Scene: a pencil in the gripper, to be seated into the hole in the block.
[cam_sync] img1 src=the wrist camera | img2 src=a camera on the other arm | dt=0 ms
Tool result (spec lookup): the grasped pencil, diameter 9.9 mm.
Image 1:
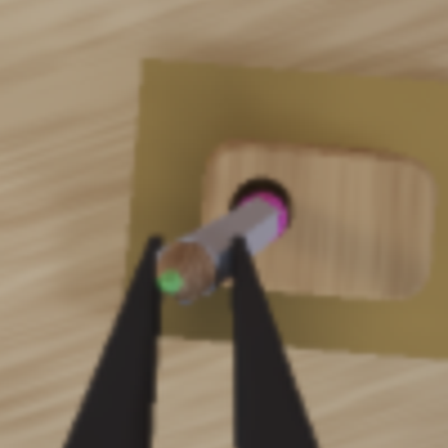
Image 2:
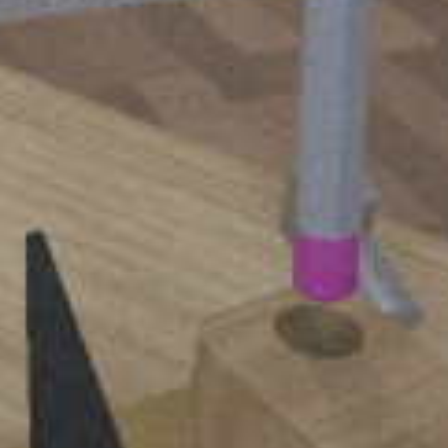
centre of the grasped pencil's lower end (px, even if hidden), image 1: (263, 216)
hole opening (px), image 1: (261, 209)
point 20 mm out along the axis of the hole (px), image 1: (264, 217)
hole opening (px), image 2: (319, 331)
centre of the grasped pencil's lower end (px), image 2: (324, 290)
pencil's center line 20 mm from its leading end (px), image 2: (330, 170)
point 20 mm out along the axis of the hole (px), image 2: (339, 222)
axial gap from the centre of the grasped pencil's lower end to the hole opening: 8 mm
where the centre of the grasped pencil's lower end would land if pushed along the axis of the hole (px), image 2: (316, 333)
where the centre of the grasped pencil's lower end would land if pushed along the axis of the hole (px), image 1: (262, 213)
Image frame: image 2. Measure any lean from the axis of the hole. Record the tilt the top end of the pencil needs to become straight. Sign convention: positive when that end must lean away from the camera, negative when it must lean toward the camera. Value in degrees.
-6°
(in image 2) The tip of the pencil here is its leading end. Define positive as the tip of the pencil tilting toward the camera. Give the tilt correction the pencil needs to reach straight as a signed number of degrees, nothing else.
-6
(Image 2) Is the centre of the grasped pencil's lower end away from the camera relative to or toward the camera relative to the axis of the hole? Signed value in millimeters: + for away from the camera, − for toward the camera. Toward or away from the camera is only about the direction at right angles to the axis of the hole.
-1
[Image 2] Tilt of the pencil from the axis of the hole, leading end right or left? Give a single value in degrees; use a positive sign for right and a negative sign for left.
+7
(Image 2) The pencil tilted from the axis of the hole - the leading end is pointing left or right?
right
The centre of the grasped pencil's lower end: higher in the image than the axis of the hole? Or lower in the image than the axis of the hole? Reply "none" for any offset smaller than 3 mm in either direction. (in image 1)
none
